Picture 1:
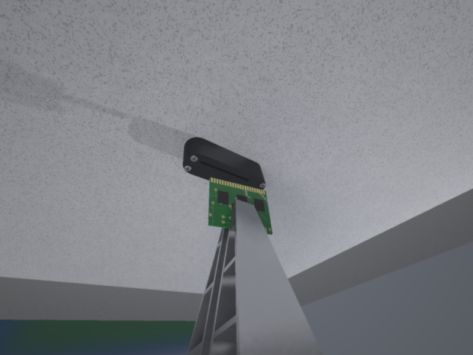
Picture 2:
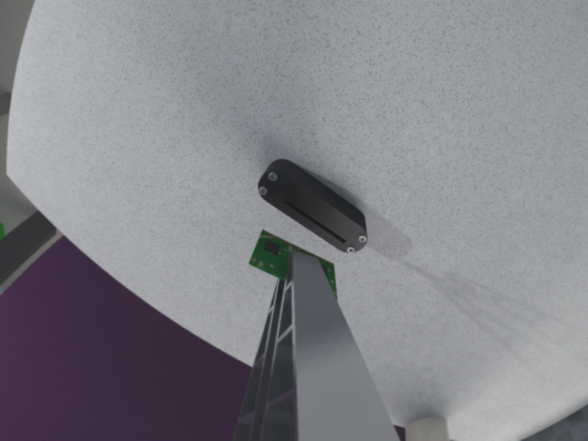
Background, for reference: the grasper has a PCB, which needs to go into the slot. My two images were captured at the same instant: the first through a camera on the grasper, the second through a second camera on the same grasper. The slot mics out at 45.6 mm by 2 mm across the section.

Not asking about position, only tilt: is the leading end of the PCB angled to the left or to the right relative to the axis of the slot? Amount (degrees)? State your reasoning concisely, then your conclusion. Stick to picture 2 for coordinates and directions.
Leading end at (298, 248)
10 mm back along its center line: (297, 256)
If it were straight, that would be at (295, 259)
The difference has a component of 1.1 px to the right
At about 1.89 px/mm, that's 1.1 / 1.89 = 0.6 mm
Its tail end leans asin(0.6 / 10) = 3° that way, so its leading end points to the left
=> 3° left
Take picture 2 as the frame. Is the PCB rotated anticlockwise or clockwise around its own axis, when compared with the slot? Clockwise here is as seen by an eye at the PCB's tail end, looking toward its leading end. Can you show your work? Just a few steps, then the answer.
Across its leading end, its midline runs from (262, 230) to (332, 264)
Matched to the slot, that would run from (265, 226) to (329, 268)
So it's rolled about 8° anticlockwise
=> Anticlockwise
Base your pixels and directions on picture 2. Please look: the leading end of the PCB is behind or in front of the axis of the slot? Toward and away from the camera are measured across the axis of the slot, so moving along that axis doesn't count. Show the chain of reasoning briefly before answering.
Picture 2: leading end at (298, 248), slot at (316, 222)
Picture 1: leading end at (239, 184), slot at (226, 172)
Let g be the gap along the axis, d the offset away from picture 2's camera, and s the offset to the right in picture 2
s ≈ -7.2 mm
In picture 2 it looks 15.5 mm out along the axis: 0.52 g + 0.85 d + 0.03 s = 15.5
In picture 1 it looks 10.4 mm out along the axis: 0.7 g - 0.7 d - 0.14 s = 10.4
Solving: g = 19.8 mm, d = 6.4 mm
=> Behind
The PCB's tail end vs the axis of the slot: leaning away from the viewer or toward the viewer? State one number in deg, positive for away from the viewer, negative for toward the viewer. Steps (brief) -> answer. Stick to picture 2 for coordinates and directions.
If it were straight, the PCB would be seen about 37° from end-on
It's seen about 28° from end-on
Its tail end leans 37 - 28 = 9° toward the viewer, so its leading end points away from the viewer
=> -9
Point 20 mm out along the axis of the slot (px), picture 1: (228, 190)
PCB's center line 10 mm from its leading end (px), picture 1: (240, 196)
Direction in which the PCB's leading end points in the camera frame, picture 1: [-0.05, -0.81, 0.59]
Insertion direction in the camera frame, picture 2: [0.15, -0.51, 0.85]
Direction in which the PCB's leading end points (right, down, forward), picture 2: [0.07, -0.39, 0.92]
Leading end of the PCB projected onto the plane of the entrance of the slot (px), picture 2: (302, 228)
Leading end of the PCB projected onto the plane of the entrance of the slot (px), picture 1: (235, 166)
